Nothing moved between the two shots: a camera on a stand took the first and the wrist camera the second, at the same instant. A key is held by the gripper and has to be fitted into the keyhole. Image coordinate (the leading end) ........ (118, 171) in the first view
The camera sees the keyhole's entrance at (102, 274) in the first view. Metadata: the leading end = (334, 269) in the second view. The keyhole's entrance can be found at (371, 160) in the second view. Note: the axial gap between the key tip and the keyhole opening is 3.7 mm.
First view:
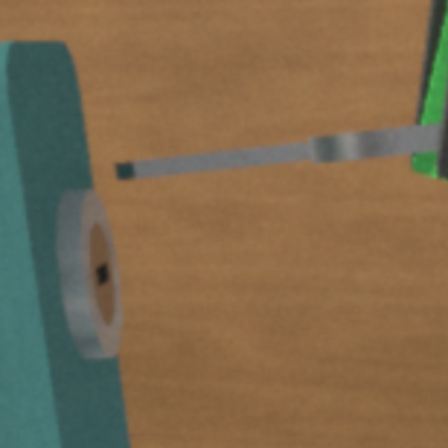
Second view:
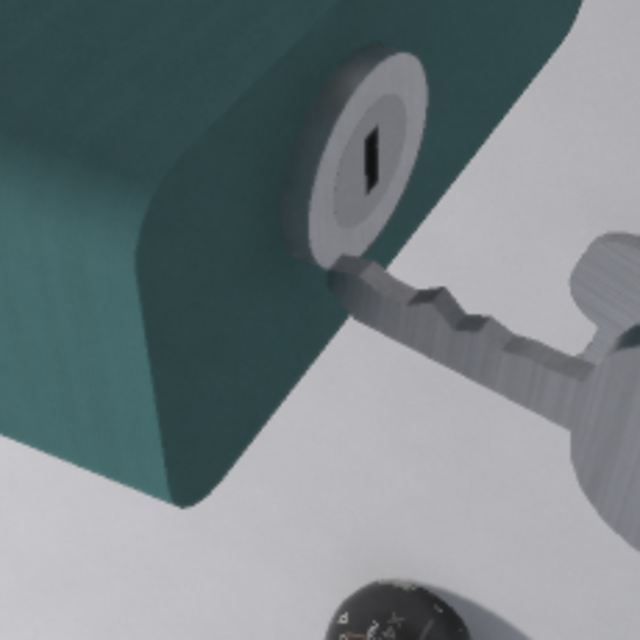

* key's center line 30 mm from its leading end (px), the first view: (362, 144)
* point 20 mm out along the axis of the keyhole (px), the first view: (267, 265)
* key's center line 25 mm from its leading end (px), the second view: (592, 401)
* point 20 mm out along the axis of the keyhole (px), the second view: (570, 230)
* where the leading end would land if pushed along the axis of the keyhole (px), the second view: (296, 255)
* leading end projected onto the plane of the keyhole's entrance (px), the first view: (86, 173)
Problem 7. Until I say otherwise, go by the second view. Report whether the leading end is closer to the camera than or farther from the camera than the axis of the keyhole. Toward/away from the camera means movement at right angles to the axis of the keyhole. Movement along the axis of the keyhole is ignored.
closer
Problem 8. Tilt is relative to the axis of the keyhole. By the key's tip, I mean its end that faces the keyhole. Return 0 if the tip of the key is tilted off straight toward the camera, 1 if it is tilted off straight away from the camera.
0
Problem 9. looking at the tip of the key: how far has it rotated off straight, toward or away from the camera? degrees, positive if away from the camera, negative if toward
-2°
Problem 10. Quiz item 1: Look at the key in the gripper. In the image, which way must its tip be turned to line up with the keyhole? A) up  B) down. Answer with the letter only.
B
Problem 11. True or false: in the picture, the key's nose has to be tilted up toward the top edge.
False
